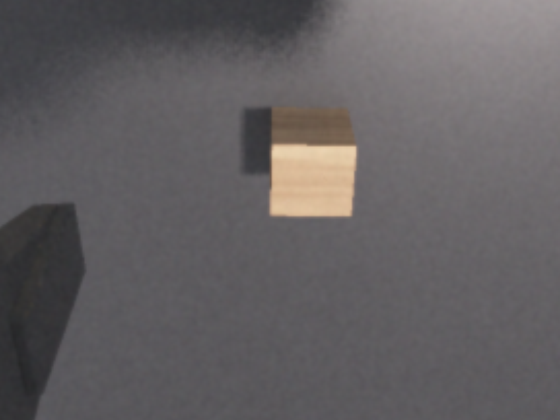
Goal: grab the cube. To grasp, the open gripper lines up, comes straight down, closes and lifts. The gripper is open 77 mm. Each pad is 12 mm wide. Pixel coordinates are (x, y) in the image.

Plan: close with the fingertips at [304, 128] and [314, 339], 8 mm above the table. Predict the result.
A finger hits the cube on the way in.
